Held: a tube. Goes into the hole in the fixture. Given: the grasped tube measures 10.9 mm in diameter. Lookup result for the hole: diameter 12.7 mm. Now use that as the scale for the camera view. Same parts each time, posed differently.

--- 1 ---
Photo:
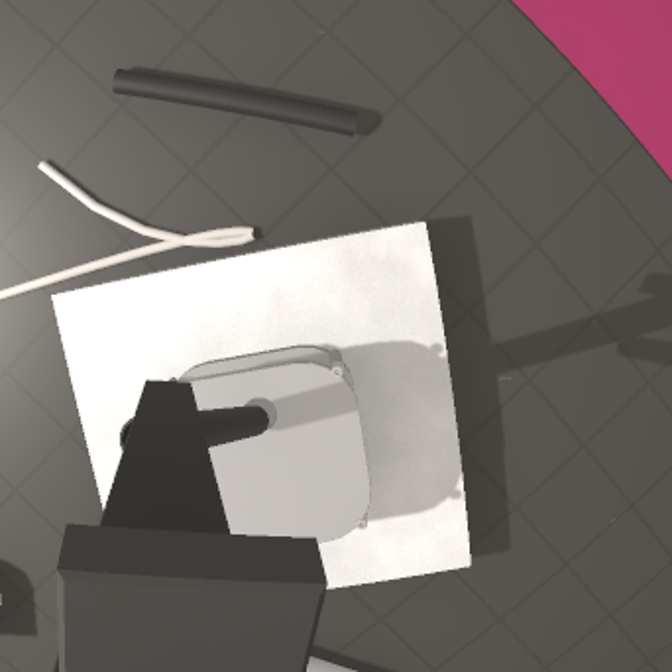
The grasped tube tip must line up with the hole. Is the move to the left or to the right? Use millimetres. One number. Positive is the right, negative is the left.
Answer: 1.4

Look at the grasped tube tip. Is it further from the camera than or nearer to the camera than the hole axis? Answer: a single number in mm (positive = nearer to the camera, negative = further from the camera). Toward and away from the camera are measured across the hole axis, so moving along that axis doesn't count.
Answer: -1.1

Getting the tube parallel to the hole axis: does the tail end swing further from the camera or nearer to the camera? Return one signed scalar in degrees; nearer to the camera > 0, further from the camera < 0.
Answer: -9.8

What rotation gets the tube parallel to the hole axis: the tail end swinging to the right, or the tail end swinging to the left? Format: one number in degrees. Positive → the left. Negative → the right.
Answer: -13.3

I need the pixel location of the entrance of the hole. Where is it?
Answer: [259, 414]

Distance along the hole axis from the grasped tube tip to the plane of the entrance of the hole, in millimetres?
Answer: Unclear at this size: about 0 to 24 mm. A closer look would settle it.

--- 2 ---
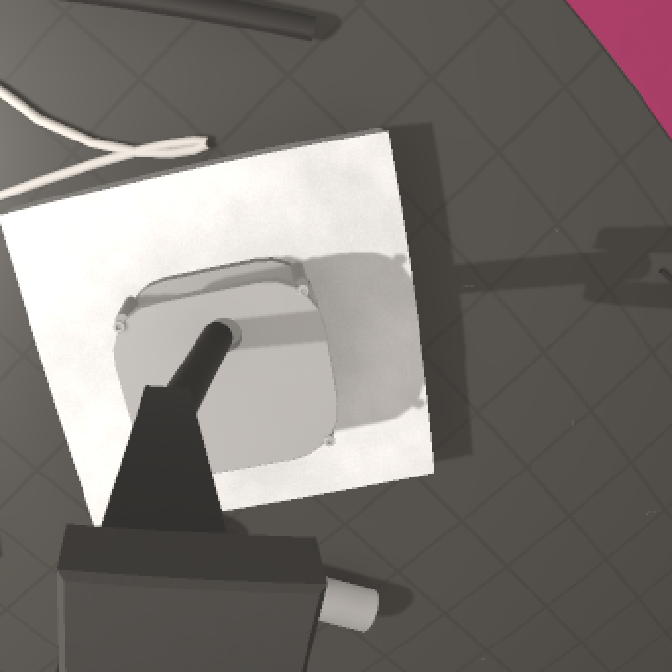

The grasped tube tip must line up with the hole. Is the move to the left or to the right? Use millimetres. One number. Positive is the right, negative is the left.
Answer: 2.4

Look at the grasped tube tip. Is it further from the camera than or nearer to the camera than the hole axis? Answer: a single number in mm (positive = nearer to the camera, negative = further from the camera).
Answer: -0.6

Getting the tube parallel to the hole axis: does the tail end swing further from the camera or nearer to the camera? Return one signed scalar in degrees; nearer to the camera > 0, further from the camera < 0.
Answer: -3.1

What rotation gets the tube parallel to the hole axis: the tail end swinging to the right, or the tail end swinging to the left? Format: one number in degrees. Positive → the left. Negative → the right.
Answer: -7.2

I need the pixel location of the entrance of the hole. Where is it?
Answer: [224, 335]

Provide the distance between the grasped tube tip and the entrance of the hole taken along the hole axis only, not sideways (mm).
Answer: 0.9

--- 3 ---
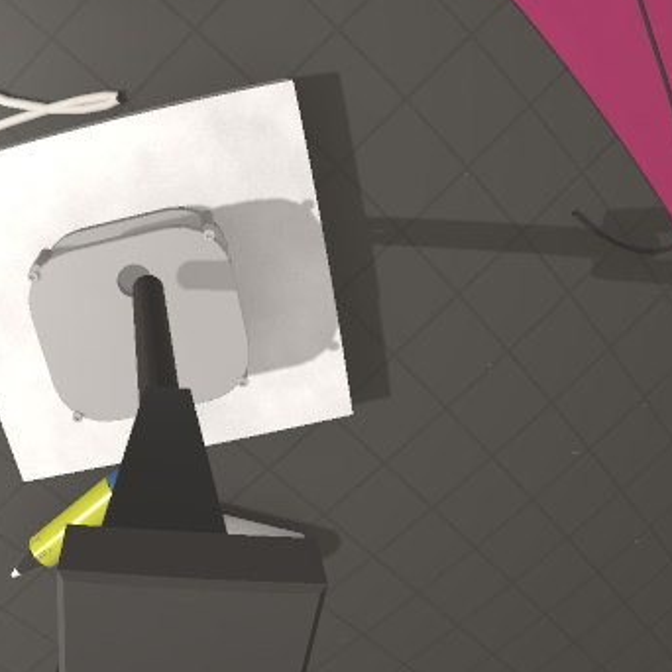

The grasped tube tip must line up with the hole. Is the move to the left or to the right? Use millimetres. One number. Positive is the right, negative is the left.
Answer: -5.1

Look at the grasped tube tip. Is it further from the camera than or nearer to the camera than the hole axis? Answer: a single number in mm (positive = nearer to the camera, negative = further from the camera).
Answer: 2.0

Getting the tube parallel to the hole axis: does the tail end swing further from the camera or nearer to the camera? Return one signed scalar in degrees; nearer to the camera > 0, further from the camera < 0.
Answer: 4.0

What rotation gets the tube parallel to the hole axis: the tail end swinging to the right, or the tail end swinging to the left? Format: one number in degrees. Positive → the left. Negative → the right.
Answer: 5.1

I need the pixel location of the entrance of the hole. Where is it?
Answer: [134, 281]

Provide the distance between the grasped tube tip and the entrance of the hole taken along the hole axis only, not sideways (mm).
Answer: 13.5

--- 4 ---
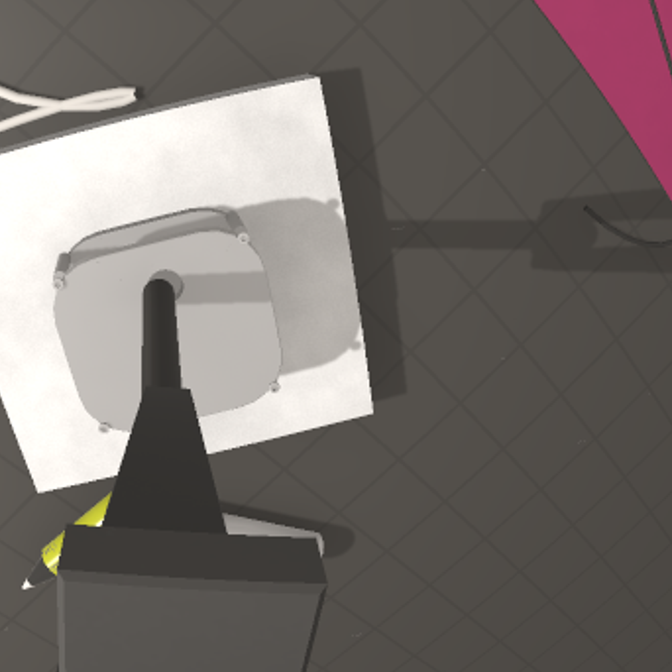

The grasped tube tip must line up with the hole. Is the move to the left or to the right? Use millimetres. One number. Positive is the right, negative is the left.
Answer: 2.6

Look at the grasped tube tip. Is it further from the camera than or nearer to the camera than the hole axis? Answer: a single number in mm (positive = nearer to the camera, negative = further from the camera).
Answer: -1.2

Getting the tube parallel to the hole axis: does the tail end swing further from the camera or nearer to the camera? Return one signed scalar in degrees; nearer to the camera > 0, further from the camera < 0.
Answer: 2.4

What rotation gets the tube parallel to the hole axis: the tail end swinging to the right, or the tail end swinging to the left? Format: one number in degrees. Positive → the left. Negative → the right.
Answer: -2.1

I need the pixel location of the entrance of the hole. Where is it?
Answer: [165, 286]

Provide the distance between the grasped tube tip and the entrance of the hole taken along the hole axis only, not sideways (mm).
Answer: 2.4
